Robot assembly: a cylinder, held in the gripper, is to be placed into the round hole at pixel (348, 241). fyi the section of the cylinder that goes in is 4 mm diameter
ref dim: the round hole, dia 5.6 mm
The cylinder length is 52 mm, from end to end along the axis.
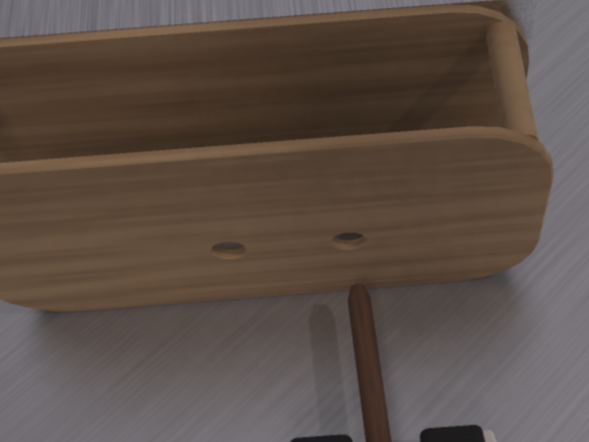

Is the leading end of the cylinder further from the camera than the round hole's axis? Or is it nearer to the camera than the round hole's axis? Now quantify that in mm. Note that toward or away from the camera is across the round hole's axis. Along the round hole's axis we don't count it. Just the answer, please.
Further, 8.1 mm
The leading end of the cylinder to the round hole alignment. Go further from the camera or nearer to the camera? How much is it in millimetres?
Nearer, 8.1 mm
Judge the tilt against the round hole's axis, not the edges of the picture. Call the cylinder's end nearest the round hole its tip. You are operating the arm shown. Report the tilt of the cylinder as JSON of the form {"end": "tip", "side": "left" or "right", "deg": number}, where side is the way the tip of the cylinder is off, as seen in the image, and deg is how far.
{"end": "tip", "side": "left", "deg": 5}
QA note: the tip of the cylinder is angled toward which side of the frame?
Left
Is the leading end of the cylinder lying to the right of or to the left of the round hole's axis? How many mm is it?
Right, 1.1 mm
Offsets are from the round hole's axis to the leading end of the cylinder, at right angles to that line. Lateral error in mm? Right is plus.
1.1 mm
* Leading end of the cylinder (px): (357, 286)
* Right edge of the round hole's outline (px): (365, 240)
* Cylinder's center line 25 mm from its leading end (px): (377, 430)
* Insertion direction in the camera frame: [-0.07, -0.82, 0.57]
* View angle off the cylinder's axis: 65°
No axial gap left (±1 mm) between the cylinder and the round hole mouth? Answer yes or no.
No
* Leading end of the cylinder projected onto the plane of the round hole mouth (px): (356, 262)
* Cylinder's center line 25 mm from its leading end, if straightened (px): (364, 431)
